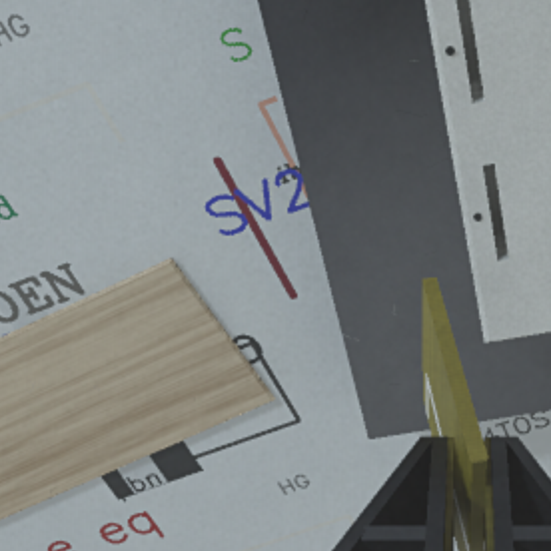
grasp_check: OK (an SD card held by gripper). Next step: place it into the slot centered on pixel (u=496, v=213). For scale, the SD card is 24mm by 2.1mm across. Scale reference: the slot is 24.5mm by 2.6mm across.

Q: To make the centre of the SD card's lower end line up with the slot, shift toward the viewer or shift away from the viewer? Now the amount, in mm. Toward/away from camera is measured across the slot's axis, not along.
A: away, 16.1 mm
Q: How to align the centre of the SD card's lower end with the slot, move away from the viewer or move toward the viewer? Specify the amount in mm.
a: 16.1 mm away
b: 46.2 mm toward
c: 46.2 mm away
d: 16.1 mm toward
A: a
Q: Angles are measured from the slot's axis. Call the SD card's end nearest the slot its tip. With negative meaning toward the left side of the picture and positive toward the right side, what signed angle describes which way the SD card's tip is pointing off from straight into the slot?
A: -8°
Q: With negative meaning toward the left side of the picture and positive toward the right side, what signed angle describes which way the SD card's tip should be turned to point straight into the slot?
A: +8°
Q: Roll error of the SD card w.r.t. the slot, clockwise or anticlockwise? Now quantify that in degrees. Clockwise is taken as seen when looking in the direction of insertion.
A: clockwise, 9°
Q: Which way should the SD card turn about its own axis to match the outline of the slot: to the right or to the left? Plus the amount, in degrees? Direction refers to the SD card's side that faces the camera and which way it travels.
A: left, 9°
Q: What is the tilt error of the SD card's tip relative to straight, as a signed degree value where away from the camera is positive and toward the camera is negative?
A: -8°
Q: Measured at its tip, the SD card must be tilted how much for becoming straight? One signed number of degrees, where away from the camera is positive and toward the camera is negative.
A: +8°
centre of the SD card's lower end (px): [429, 339]
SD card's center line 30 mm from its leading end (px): [473, 513]
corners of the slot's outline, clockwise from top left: [482, 165], [494, 163], [509, 259], [497, 261]
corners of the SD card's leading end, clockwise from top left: [421, 277], [436, 276], [436, 394], [422, 396]
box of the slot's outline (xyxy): [482, 163, 509, 261]
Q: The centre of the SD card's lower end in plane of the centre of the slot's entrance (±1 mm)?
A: no
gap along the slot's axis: 63.6 mm
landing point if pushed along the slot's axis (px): [422, 155]
